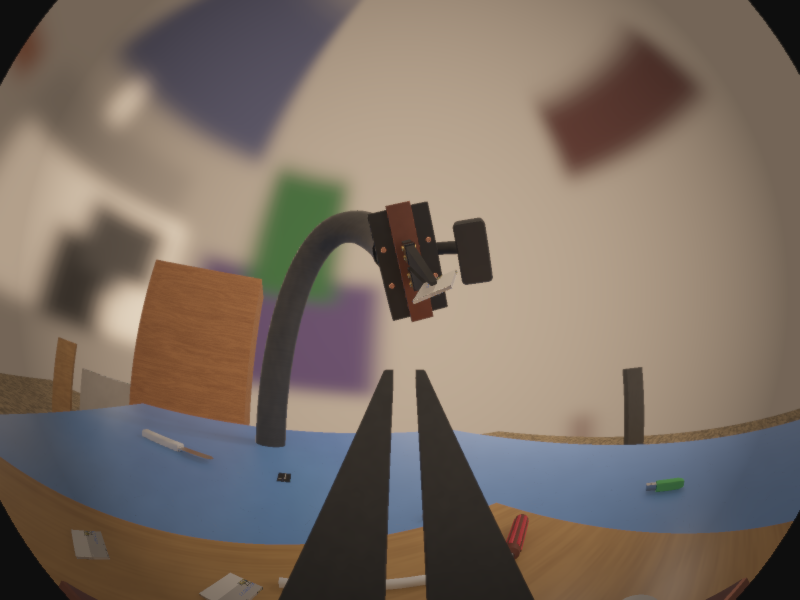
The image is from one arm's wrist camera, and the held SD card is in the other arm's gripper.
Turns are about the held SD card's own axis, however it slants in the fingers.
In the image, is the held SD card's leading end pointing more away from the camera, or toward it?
toward
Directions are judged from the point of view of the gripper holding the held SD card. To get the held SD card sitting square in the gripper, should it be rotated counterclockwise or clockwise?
counterclockwise
